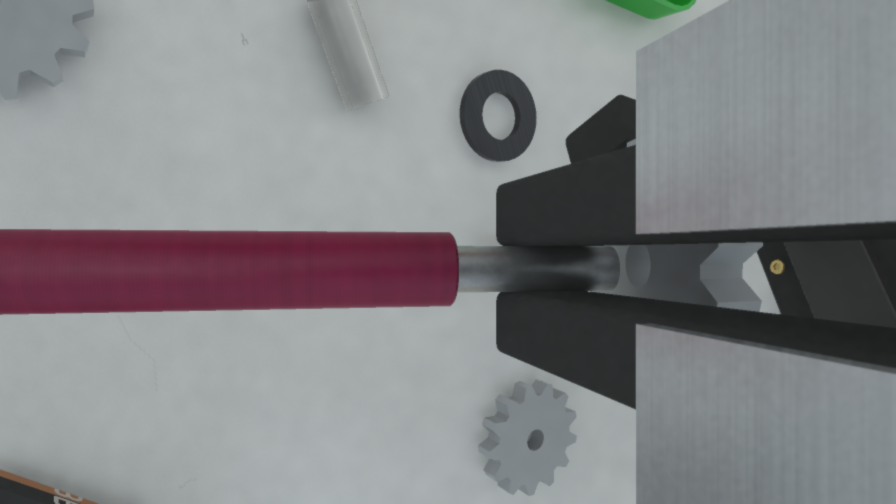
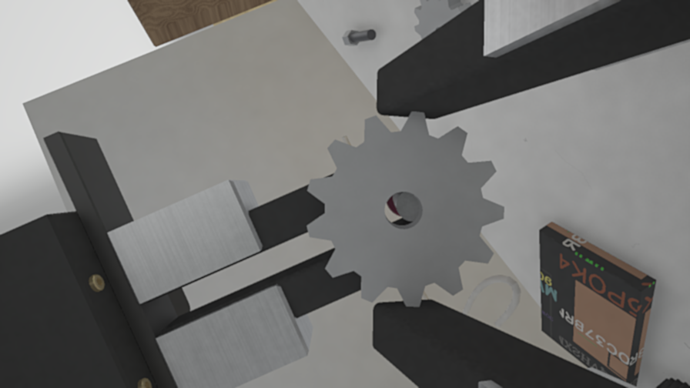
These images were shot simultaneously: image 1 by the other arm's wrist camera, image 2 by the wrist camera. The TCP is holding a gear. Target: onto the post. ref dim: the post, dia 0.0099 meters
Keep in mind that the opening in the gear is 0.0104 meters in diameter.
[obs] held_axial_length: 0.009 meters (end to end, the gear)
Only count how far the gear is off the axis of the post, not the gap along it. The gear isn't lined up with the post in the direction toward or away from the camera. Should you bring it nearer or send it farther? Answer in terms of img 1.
Farther

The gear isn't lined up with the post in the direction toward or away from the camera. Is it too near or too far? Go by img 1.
Too near

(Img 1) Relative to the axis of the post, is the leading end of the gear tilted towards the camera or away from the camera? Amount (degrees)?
Towards, 1°

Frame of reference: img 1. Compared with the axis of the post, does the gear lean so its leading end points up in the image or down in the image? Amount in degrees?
Down, 1°

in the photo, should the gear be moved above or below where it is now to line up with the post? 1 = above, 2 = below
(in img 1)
2
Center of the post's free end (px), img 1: (609, 268)
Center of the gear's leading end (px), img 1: (637, 263)
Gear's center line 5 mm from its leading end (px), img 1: (658, 263)
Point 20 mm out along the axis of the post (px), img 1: (690, 267)
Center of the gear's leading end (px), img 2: (401, 208)
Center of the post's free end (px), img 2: (412, 205)
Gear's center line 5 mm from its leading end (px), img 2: (402, 209)
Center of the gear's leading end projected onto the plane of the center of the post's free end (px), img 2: (400, 206)
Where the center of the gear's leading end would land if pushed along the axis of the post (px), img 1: (616, 264)
